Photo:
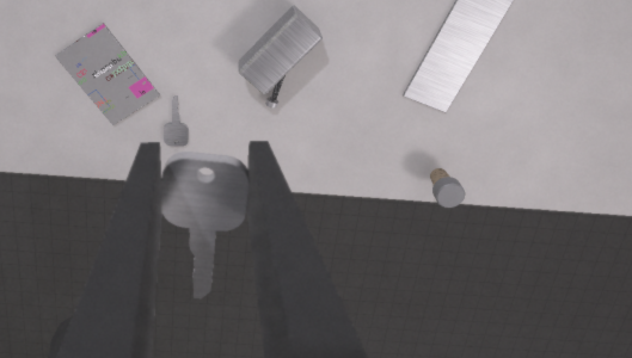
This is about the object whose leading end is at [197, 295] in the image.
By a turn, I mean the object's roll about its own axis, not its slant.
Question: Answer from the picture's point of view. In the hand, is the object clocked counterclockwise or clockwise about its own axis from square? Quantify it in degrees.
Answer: Clockwise, 7.3 deg
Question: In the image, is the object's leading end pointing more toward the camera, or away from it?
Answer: Away
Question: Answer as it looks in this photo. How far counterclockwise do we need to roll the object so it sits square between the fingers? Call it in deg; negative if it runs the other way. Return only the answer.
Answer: 7.3
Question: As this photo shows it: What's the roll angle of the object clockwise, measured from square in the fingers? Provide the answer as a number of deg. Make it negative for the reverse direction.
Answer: 7.3
